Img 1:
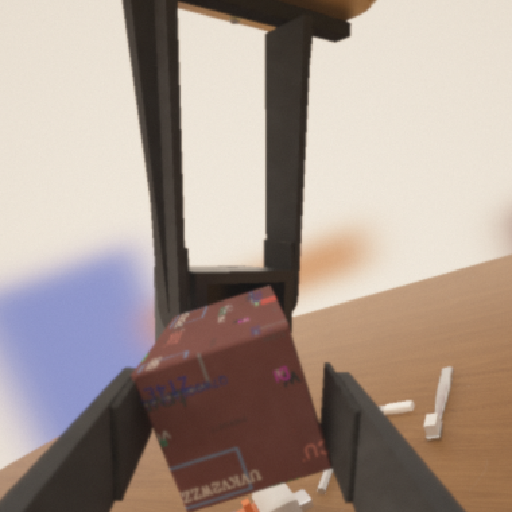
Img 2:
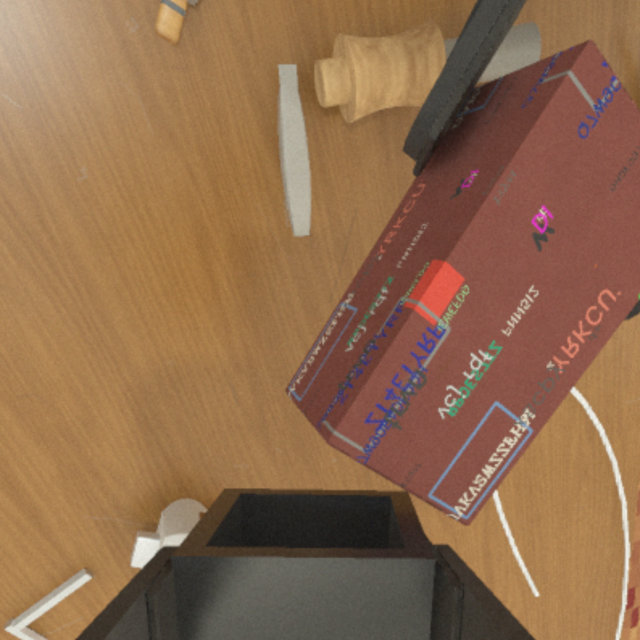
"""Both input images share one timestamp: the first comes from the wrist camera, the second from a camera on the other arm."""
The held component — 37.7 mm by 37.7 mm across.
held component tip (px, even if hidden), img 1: (237, 346)
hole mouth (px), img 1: (247, 328)
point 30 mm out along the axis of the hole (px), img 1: (292, 341)
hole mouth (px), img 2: (311, 517)
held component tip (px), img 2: (371, 456)
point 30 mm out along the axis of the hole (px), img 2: (310, 379)
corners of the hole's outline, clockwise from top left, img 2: (240, 493), (390, 495), (405, 549), (204, 546)
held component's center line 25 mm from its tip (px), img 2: (436, 359)
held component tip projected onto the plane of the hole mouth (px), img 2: (369, 512)
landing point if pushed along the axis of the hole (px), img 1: (220, 340)
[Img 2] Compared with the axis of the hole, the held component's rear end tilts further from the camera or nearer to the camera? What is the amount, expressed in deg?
2° further
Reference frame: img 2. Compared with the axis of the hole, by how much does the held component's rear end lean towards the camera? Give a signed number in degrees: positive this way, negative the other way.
-2
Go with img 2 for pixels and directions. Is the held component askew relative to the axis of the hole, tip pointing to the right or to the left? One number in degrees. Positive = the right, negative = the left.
-33
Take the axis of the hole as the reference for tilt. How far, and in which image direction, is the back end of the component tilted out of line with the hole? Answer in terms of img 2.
33° to the right
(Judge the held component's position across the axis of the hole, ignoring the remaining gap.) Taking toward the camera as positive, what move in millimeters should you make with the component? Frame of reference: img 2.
4.0 mm
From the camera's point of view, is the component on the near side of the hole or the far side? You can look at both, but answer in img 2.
The far side.
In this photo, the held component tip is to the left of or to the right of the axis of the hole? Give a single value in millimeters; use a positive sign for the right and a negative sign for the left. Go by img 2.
13.2
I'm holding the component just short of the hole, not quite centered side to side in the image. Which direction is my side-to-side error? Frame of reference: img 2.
Rightward.
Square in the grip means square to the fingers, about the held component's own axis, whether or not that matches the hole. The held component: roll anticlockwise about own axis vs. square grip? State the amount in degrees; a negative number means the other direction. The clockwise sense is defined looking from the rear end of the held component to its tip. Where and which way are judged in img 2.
20
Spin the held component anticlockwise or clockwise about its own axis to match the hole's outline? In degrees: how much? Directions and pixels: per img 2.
20° clockwise
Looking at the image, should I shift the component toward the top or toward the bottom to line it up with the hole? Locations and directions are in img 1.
Shift it toward the top of the image.
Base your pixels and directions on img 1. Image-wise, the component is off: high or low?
Low
